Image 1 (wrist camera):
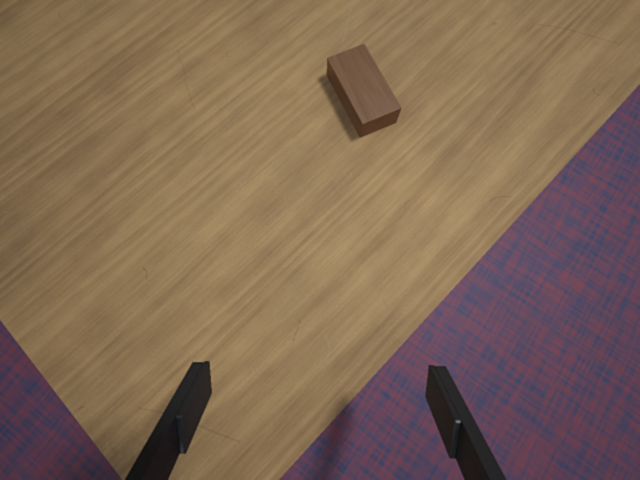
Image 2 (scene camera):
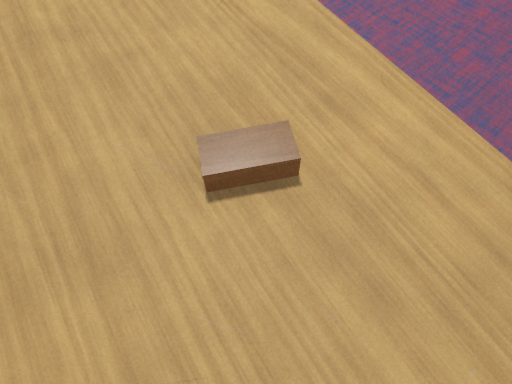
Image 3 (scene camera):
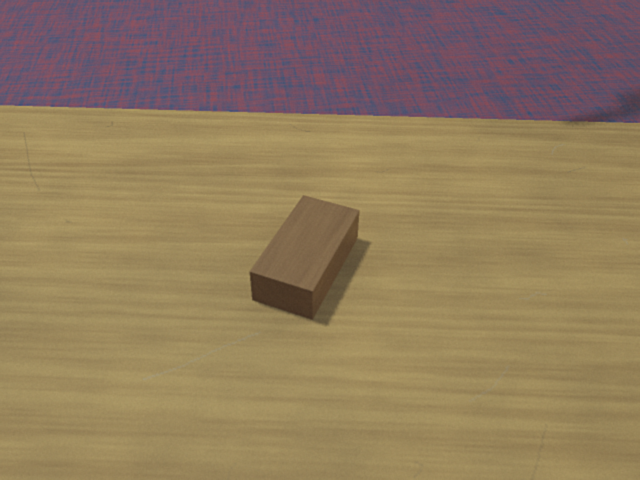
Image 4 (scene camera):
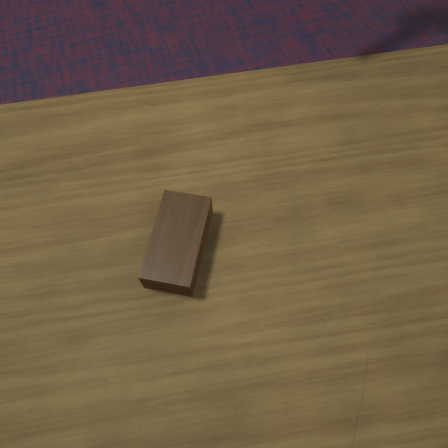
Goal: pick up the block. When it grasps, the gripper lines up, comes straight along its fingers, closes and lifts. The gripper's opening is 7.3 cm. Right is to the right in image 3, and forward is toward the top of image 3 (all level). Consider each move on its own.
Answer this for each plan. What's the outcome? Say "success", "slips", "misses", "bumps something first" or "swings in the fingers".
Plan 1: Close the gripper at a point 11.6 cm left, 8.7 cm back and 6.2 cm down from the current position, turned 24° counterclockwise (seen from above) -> success
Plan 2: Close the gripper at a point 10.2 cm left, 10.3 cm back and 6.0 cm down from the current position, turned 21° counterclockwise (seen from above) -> bumps something first
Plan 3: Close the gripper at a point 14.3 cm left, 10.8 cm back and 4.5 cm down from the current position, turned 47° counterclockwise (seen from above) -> misses
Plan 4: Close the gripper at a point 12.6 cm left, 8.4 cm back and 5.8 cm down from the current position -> success
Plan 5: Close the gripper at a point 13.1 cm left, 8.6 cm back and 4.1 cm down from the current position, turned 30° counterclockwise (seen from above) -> misses
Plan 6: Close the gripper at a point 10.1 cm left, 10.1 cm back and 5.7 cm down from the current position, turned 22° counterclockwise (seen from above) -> bumps something first
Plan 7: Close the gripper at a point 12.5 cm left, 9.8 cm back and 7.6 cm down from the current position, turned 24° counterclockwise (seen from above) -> bumps something first
